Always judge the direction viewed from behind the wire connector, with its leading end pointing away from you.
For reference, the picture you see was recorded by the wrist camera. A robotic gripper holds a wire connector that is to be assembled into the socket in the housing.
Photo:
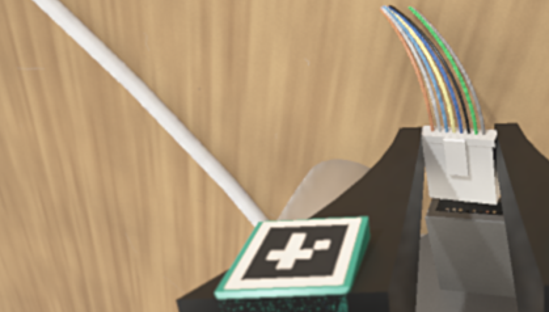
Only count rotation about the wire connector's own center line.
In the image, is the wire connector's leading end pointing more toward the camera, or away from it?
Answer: Away
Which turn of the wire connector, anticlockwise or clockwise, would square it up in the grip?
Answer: Anticlockwise
